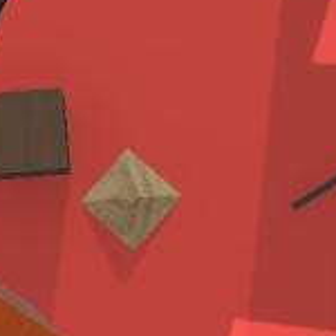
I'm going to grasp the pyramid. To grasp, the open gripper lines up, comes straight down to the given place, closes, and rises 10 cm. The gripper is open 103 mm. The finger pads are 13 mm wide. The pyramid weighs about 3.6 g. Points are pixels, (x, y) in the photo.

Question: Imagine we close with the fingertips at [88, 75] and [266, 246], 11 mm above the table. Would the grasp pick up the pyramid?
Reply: No
